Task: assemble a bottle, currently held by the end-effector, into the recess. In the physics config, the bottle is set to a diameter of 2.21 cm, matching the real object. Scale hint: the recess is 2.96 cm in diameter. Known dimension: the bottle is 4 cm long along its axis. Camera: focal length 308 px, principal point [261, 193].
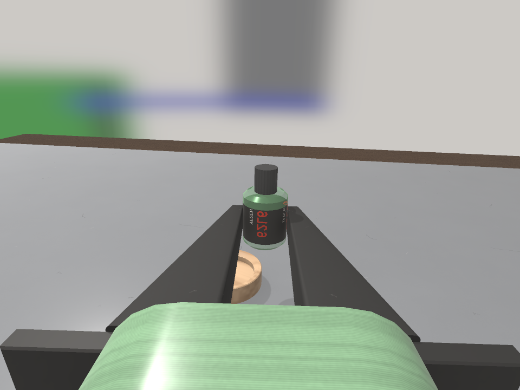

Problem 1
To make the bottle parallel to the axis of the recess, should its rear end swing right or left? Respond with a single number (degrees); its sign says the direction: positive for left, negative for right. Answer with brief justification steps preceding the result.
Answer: Leading end at [264, 240]
30 mm back along its center line: [265, 186]
If it were straight, that would be at [265, 186]
The difference has a component of 0.0 px right
At about 2.07 px/mm, that's 0.0 / 2.07 = 0.0 mm
Its rear end leans asin(0.0 / 30) = 0° that way
Final answer: 0

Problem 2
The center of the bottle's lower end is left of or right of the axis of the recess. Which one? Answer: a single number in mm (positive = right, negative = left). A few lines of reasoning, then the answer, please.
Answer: Leading end at [264, 240], recess at [227, 266]
Gap along the axis ≈ 18.8 mm
Pushed straight in, it lands at [263, 271]
Its miss has a component of 36.0 px right
Scale that way ≈ 1.84 px/mm
Offset = 36.0 / 1.84 = 19.6 mm
Final answer: 19.6

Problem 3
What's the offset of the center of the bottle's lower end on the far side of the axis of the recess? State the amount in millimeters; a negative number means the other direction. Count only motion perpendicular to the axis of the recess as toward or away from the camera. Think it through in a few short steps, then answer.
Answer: Leading end at [264, 240], recess at [227, 266]
Gap along the axis ≈ 18.8 mm
Pushed straight in, it lands at [263, 271]
Its miss has a component of 5.1 px towards the camera
Scale that way ≈ 1.08 px/mm
Offset = 5.1 / 1.08 = 4.7 mm
Final answer: -4.7

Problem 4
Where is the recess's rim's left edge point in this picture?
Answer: [200, 267]

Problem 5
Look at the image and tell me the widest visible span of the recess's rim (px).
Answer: 54

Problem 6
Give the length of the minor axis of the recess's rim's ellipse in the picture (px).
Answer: 31

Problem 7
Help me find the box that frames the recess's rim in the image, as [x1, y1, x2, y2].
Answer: [200, 252, 254, 283]

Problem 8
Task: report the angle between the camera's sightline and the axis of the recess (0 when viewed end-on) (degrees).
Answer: 56

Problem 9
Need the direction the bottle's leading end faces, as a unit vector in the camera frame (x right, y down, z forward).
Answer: [-0.02, 0.93, 0.36]
